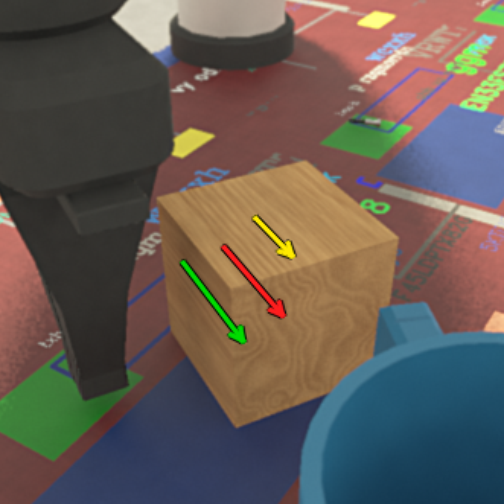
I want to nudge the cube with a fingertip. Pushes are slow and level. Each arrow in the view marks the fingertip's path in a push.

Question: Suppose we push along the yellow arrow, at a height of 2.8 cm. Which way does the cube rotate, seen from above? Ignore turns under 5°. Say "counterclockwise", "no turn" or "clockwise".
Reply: clockwise
